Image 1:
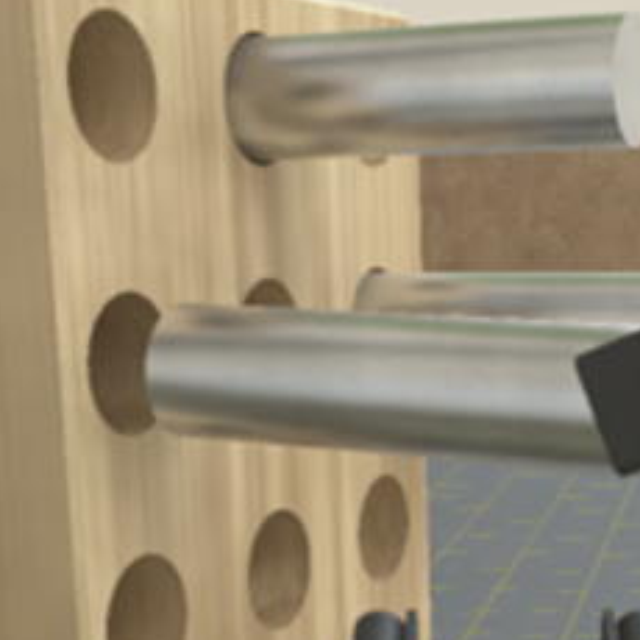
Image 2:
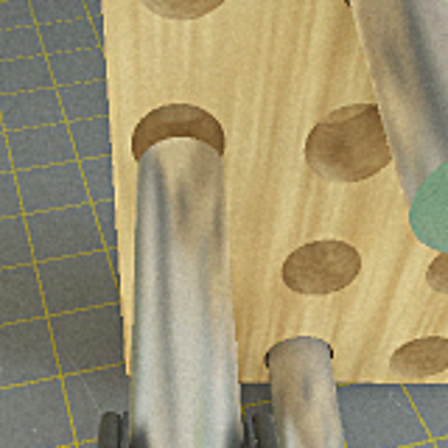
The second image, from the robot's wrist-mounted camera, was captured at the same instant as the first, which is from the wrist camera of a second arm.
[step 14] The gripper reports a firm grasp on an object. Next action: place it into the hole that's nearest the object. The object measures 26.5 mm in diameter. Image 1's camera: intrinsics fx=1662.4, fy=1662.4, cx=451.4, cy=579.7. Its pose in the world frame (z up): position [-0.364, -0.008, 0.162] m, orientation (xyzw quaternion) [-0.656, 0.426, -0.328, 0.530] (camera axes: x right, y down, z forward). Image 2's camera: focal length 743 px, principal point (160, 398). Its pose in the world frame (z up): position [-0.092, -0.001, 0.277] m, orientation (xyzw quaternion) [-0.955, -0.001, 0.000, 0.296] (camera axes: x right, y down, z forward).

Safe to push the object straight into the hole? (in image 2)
No. Swing the object's tail end 2° towards the camera, pivoting on its leading end. Then slide it straight in.
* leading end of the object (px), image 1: (184, 370)
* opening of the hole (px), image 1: (131, 364)
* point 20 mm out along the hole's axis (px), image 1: (215, 366)
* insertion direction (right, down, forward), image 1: [-0.91, -0.08, 0.42]
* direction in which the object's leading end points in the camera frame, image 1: [-0.91, -0.11, 0.41]
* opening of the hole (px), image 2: (178, 145)
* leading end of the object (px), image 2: (180, 173)
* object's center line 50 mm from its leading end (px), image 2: (182, 302)
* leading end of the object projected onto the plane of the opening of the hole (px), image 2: (179, 147)
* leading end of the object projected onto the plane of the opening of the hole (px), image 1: (133, 368)
